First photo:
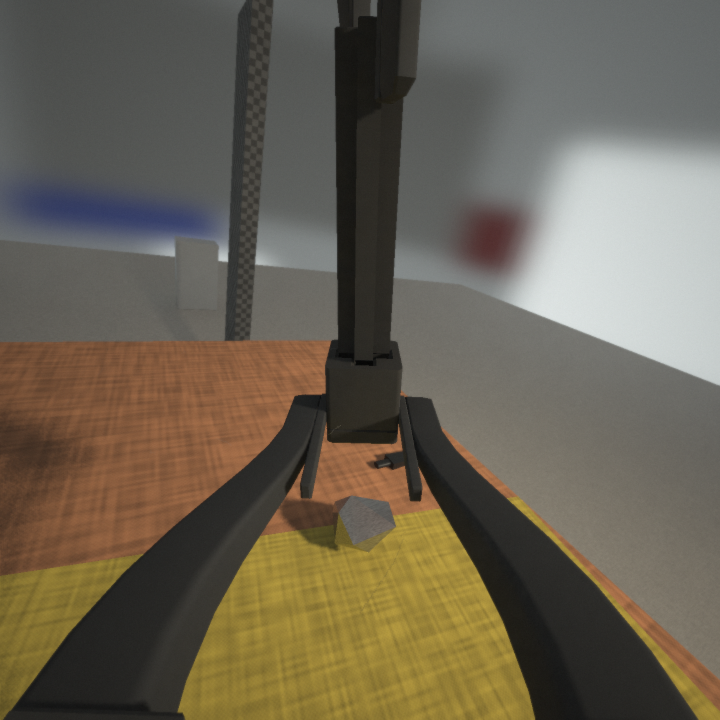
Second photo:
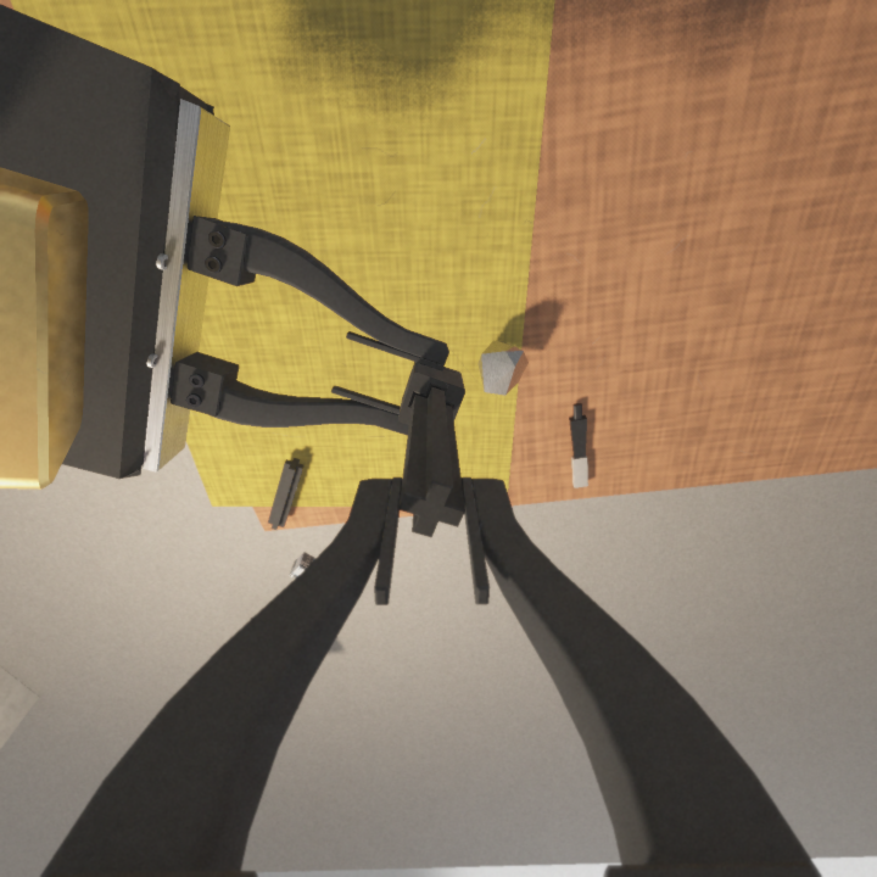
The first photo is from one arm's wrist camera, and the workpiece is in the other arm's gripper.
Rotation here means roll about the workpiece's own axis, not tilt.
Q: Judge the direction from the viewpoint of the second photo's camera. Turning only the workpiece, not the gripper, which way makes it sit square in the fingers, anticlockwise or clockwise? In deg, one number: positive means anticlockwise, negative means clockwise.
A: 19
